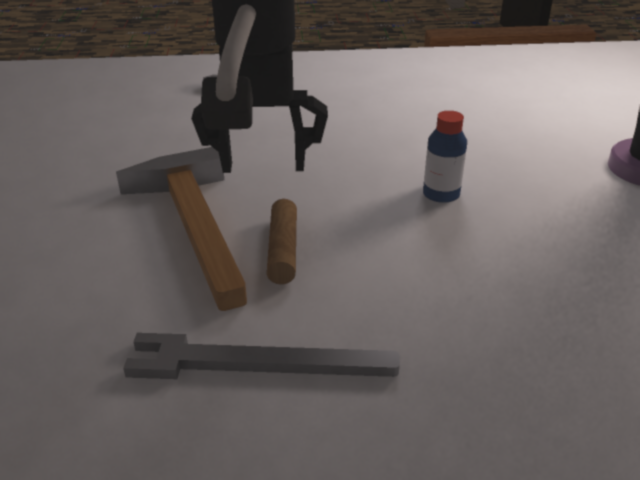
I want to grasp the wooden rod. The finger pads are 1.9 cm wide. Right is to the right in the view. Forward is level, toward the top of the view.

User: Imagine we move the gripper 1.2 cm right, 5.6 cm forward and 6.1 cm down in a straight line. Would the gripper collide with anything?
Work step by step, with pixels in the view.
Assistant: Path of the gripper's tip: [263, 167] to [281, 190]
Height above the table: 9.7 cm to 3.6 cm
Nothing is in the way.
Answer: No
